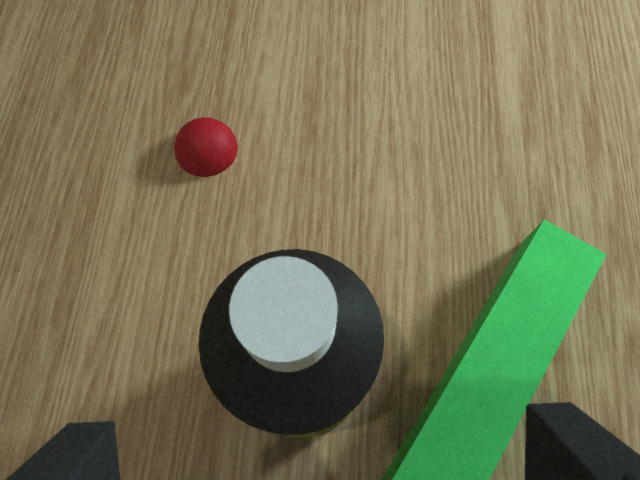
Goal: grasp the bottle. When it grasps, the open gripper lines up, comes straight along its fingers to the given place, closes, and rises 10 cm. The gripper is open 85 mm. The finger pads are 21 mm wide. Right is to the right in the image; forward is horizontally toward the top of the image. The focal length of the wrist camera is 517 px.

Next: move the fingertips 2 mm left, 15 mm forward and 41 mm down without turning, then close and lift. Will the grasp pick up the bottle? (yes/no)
no
